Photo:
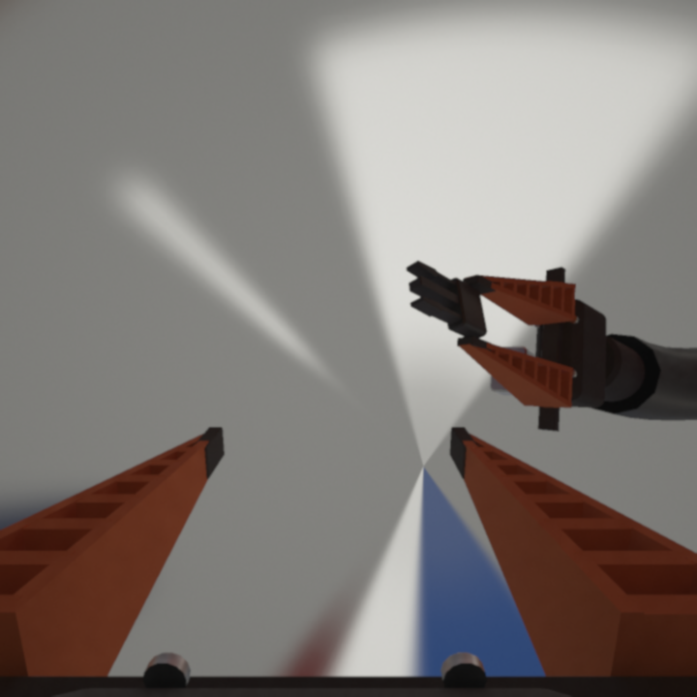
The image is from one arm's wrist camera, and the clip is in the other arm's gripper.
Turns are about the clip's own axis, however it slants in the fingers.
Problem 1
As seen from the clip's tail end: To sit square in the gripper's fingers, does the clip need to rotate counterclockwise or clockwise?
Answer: Counterclockwise
